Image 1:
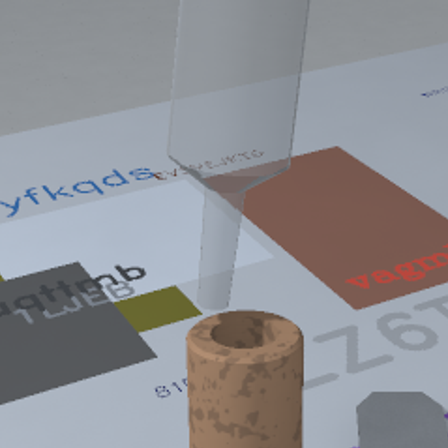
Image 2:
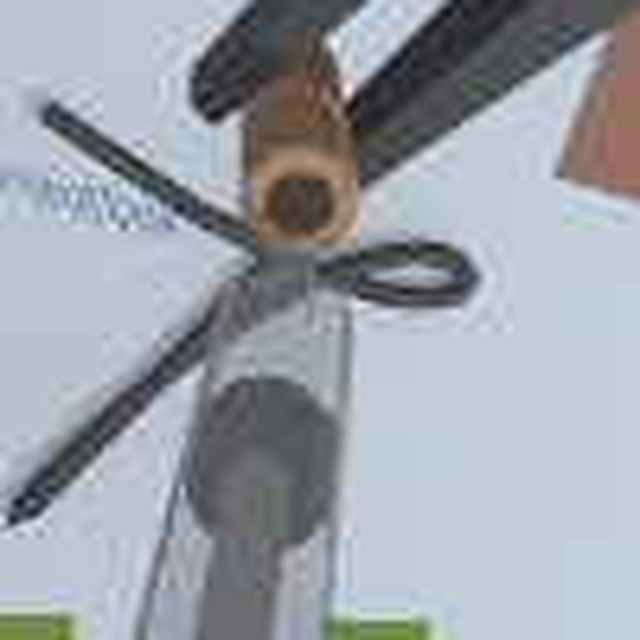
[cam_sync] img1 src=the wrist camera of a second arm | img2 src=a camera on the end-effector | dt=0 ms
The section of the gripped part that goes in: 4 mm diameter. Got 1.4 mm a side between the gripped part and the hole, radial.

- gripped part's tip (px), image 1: [212, 304]
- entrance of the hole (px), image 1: [244, 333]
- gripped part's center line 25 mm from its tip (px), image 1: [238, 60]
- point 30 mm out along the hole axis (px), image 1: [240, 33]
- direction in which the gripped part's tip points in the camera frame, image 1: [-0.11, 0.95, 0.29]
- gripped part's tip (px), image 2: [297, 255]
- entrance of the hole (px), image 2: [300, 203]
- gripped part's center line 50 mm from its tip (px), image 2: [245, 566]
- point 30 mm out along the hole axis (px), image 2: [315, 373]
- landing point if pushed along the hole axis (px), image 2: [297, 247]
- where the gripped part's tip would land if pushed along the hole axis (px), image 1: [213, 319]
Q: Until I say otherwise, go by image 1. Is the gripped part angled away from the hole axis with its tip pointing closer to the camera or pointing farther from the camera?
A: closer
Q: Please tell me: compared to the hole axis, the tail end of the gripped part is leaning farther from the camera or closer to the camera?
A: farther
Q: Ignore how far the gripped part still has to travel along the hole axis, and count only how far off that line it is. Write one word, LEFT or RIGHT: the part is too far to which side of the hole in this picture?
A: LEFT
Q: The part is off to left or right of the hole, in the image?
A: Left
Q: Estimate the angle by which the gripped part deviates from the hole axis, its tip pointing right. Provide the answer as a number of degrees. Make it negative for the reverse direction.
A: -7
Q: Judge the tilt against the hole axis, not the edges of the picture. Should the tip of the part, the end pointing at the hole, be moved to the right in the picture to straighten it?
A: Yes
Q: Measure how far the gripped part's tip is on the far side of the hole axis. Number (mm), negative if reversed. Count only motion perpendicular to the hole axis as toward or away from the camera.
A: 3.4
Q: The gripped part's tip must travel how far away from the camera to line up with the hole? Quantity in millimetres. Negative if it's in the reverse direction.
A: -3.4
